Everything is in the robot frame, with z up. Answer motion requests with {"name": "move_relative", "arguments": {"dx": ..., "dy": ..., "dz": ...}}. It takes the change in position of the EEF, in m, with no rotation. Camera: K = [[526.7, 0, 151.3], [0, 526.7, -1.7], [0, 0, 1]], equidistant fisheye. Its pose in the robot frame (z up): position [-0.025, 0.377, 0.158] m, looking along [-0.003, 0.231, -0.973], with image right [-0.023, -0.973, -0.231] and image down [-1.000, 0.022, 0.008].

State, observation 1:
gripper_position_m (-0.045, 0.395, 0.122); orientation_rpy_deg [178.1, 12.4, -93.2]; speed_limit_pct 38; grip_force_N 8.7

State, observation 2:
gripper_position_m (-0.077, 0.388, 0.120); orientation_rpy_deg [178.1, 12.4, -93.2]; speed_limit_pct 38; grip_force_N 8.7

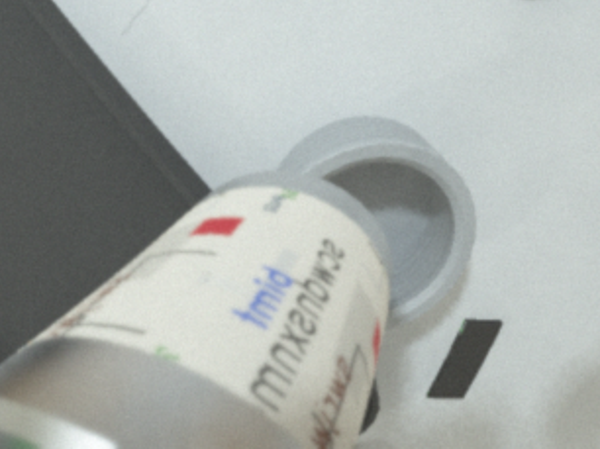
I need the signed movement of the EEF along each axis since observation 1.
(-0.032, -0.007, -0.002)
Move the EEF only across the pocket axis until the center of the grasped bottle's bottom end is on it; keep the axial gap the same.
{"name": "move_relative", "arguments": {"dx": -0.016, "dy": -0.024, "dz": 0.000}}
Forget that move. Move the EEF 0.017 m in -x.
{"name": "move_relative", "arguments": {"dx": -0.017, "dy": 0.000, "dz": 0.000}}
